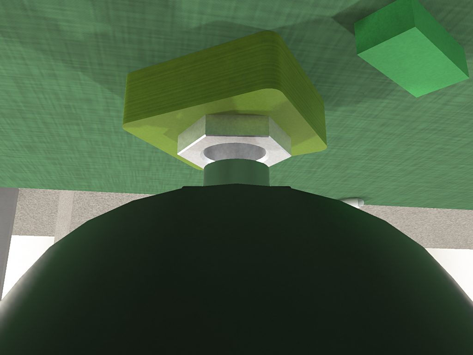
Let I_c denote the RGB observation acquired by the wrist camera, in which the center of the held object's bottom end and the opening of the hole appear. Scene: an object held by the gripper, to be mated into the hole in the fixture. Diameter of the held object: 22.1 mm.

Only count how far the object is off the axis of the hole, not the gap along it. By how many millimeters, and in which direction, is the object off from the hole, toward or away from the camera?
12.2 mm toward the camera
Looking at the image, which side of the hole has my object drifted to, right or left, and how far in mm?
Right, 0.6 mm
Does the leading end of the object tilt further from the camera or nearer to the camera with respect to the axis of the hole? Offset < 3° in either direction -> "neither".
neither
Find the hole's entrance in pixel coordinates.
x=234, y=155
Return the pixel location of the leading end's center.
x=236, y=170
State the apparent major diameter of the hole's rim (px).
63
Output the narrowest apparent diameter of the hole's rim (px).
22
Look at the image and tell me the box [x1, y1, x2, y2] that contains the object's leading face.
[203, 158, 269, 179]
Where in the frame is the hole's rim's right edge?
x=266, y=155
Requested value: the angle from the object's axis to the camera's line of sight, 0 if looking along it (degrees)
71
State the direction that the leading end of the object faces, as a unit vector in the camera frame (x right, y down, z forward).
[0.00, -0.95, 0.31]
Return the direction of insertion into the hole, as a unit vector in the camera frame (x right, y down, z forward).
[0.00, -0.95, 0.31]
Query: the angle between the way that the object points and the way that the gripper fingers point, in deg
52
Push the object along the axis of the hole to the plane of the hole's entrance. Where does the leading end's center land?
x=236, y=143
